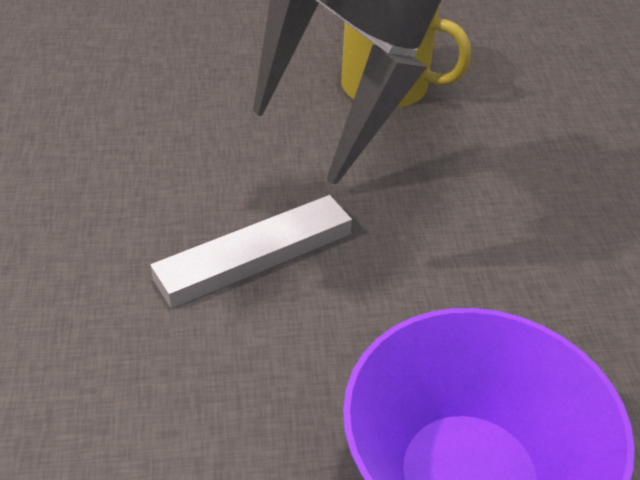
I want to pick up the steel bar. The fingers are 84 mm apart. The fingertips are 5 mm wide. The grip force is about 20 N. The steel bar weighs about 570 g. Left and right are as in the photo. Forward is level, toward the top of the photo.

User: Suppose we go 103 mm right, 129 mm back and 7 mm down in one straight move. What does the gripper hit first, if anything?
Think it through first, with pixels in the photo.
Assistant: Path of the gripper's tip: (292, 146) to (463, 297)
Height above the table: 84 mm to 77 mm
Nothing is in the way.
Answer: Nothing
